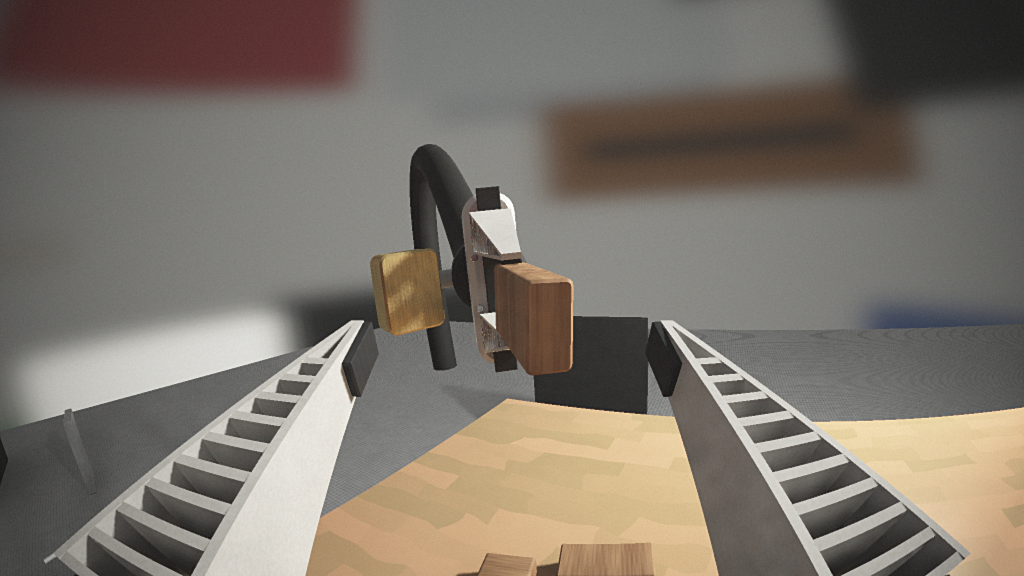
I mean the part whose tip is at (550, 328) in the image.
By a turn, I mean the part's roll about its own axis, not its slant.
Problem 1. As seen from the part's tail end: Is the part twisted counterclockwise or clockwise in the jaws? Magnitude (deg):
counterclockwise, 4°
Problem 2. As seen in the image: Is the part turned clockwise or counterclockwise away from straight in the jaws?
clockwise
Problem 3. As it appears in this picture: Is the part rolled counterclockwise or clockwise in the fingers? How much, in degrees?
clockwise, 4°
